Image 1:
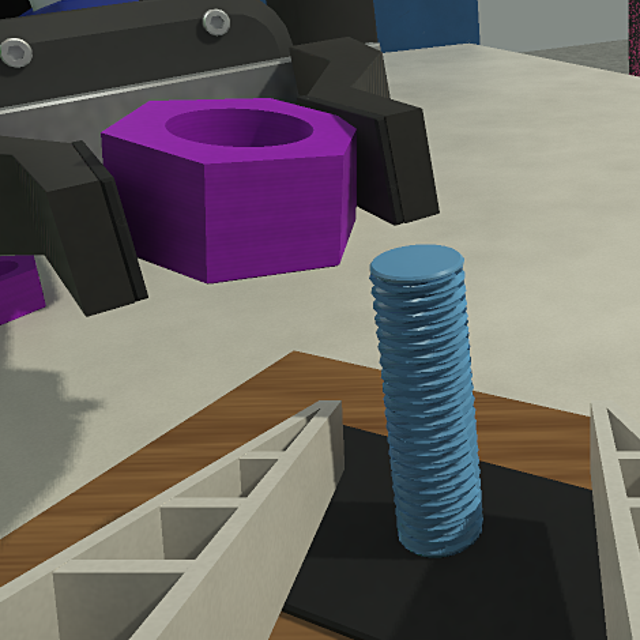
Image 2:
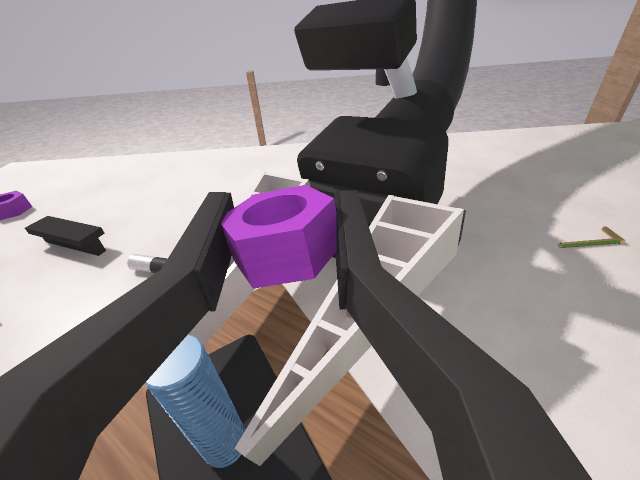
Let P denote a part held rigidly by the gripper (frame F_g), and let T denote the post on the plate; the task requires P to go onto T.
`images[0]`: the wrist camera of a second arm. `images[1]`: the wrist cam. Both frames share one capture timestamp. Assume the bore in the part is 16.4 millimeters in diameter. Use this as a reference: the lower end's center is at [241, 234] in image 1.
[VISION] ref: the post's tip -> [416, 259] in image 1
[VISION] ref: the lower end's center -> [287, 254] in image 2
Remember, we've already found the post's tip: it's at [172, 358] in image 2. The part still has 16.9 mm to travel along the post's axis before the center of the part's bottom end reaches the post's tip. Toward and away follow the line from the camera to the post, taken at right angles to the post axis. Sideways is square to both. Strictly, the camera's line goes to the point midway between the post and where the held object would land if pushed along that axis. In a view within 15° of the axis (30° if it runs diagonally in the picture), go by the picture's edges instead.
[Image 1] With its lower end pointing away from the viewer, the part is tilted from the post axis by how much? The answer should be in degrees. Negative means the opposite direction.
4
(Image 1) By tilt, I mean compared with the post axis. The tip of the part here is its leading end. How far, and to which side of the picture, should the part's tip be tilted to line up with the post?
8° to the right
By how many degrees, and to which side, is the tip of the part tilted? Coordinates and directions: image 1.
8° to the left
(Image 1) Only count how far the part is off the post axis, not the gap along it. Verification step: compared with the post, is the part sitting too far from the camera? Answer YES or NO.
NO
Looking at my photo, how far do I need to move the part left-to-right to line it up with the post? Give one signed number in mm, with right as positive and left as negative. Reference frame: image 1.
+23 mm
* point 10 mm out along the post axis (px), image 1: [411, 202]
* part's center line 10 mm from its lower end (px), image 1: [241, 156]
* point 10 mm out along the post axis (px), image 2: [157, 334]
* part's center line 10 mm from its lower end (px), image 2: [278, 221]
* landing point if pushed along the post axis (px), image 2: [295, 297]
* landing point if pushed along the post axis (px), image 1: [262, 356]
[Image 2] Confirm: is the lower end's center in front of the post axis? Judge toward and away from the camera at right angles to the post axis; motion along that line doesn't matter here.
no
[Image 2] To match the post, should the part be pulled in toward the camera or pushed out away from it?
Pulled in
